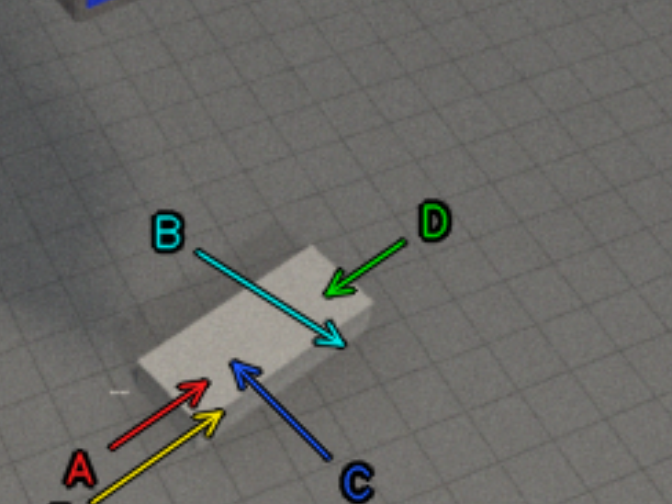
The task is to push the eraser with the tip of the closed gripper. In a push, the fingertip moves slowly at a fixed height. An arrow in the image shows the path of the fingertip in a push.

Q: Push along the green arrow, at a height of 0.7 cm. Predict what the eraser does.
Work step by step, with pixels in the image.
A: The push goes from (403, 242) to (328, 293).
In the image, it goes mostly left.
The center of mass is at (255, 345).
The push's line passes through the center of mass.
Pushing left, through the center of mass, slides it with almost no turn.
Answer: It slides along with almost no turn.
